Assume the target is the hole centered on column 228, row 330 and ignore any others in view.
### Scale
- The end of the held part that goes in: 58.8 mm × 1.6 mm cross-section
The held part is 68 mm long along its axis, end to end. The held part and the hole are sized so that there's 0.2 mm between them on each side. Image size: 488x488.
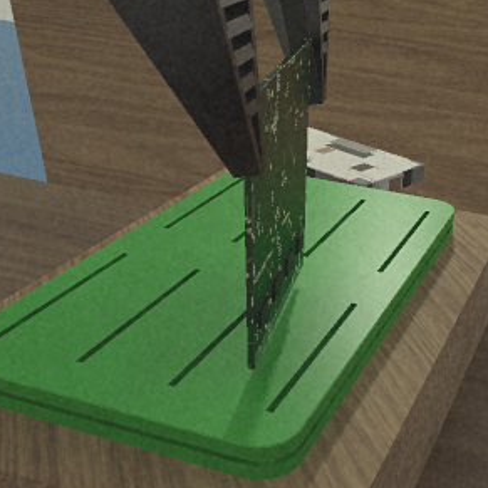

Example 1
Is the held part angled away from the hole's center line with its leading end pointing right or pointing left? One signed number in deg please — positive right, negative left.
-2
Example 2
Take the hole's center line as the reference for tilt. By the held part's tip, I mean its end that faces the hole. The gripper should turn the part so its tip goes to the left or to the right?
So the tip goes to the right.
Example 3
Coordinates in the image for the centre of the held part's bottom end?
(278, 311)
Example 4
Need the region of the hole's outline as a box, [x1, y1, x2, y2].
[168, 286, 276, 385]
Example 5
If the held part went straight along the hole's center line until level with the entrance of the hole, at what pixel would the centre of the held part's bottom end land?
(279, 321)
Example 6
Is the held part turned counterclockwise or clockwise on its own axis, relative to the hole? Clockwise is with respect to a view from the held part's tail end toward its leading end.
counterclockwise
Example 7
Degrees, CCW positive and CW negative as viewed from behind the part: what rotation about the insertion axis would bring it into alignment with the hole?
-12°
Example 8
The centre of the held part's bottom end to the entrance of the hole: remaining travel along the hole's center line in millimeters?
3.6 mm
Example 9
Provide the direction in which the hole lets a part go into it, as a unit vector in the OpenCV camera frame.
[-0.06, 0.83, 0.56]
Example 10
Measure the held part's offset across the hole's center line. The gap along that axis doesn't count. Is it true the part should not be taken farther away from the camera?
Yes
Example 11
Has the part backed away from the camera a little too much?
Yes
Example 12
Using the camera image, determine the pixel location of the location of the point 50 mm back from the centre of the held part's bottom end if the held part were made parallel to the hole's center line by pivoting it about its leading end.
(274, 137)
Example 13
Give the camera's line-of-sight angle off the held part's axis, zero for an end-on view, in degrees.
58°
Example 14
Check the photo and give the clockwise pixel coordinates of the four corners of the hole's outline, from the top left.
(168, 383), (270, 286), (276, 287), (175, 385)
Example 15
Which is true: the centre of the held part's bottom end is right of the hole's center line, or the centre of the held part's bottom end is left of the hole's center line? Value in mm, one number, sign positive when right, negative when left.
+14.5
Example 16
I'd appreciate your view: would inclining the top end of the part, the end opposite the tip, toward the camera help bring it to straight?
No
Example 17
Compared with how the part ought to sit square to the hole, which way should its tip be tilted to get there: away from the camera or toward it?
Toward it
